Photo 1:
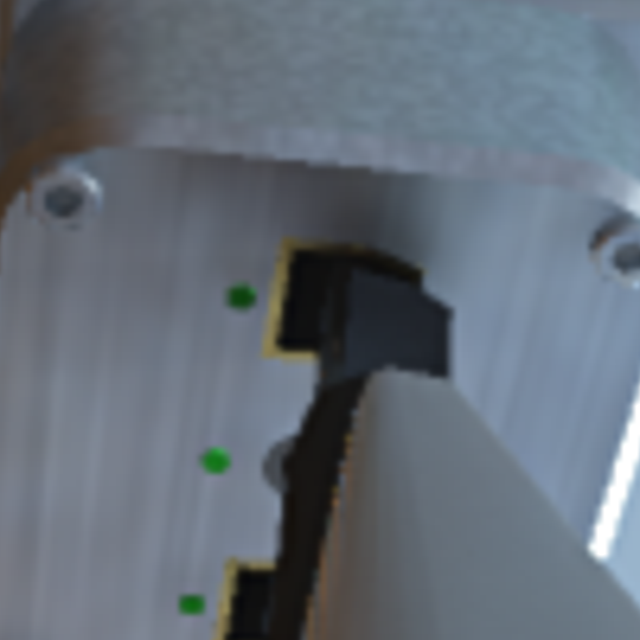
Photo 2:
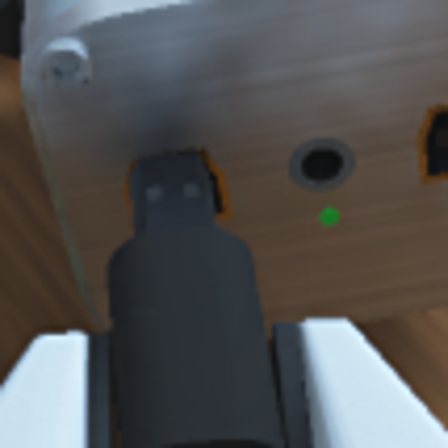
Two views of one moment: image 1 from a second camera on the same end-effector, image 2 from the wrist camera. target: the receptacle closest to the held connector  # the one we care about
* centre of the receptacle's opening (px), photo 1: (343, 305)
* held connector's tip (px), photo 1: (387, 323)
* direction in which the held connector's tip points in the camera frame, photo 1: [0.05, -0.58, 0.81]
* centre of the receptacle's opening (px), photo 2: (175, 190)
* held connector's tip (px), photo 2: (169, 179)
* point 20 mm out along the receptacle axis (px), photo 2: (186, 325)
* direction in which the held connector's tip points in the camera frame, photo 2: [-0.09, -0.62, 0.78]
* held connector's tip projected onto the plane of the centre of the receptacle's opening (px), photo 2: (168, 169)
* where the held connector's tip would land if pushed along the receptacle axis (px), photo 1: (386, 306)
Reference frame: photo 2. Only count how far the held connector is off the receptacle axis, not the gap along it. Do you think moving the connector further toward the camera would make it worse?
Yes
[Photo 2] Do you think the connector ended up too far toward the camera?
Yes
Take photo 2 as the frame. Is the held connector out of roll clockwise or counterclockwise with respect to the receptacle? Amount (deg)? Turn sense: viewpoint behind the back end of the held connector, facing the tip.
clockwise, 7.7°
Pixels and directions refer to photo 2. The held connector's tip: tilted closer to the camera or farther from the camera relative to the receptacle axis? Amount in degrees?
closer, 4.6°
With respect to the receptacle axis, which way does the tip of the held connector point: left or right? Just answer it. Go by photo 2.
left
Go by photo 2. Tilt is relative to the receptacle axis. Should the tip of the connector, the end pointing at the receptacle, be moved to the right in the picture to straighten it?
Yes
